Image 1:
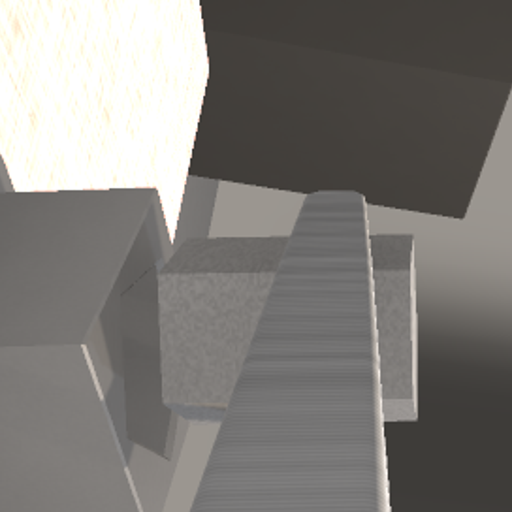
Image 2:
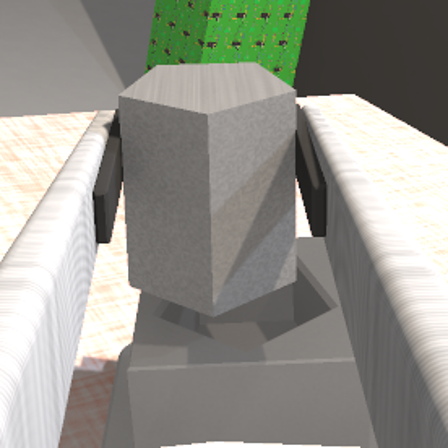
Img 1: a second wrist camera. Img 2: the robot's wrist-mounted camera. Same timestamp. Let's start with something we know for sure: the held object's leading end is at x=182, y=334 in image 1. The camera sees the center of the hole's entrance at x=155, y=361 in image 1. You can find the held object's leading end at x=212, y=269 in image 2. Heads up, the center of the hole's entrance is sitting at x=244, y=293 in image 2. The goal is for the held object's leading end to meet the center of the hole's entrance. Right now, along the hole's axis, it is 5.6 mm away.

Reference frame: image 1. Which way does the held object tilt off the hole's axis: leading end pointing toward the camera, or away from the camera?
Toward
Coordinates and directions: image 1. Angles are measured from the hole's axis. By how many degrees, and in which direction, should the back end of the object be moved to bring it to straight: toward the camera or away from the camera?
2°, toward the camera
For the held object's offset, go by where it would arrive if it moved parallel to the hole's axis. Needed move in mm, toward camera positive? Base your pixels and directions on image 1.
-3.9 mm
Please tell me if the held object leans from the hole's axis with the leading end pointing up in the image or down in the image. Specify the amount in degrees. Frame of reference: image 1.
Up, 1°
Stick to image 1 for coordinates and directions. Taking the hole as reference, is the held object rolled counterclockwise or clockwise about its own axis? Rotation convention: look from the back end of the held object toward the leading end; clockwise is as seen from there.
Counterclockwise
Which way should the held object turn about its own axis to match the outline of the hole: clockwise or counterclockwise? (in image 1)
Clockwise
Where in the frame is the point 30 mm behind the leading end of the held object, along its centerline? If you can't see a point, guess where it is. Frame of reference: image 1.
x=377, y=330
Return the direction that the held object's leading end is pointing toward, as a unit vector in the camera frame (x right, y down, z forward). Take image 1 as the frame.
[-1.00, 0.02, -0.01]
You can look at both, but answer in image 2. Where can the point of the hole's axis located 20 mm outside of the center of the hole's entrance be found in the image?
x=238, y=196
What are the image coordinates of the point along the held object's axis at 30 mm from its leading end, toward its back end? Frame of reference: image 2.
x=207, y=115
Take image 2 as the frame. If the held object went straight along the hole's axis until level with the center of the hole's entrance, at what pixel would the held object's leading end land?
x=214, y=296
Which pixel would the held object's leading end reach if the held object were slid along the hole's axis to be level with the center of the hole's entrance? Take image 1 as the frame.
x=146, y=335
